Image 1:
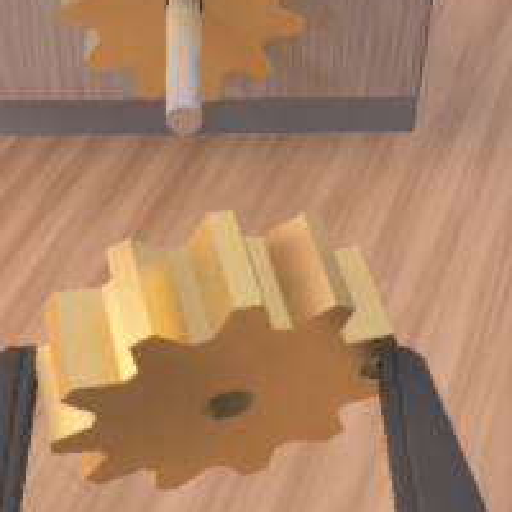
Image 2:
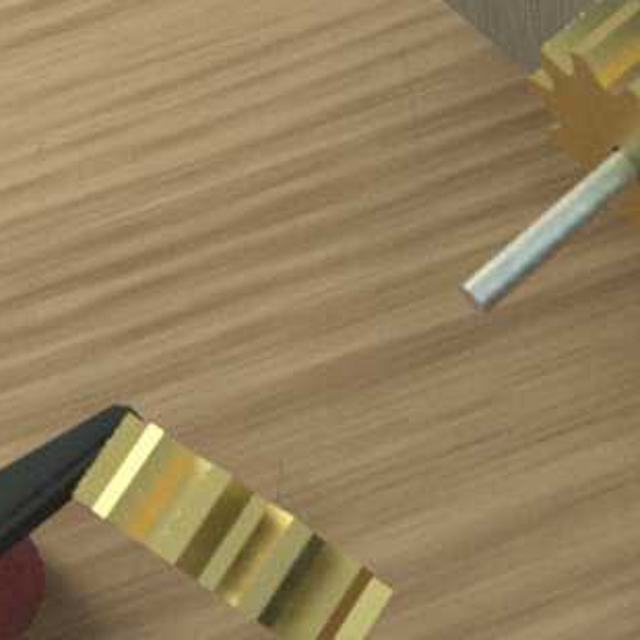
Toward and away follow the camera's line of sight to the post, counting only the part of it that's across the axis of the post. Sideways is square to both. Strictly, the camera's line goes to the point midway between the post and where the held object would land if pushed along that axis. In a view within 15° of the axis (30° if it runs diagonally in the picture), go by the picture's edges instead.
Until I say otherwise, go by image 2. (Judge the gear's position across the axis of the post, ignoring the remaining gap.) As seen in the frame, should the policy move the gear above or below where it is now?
Above
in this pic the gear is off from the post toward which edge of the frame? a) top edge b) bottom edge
b
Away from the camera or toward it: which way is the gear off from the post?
toward
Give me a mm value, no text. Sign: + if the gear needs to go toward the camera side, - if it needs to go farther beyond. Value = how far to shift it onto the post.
-2.0
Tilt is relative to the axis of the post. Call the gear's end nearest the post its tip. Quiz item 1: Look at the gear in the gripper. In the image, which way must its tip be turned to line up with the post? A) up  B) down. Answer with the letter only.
B
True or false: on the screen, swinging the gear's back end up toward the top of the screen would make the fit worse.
False
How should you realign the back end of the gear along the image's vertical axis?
Tilt it up
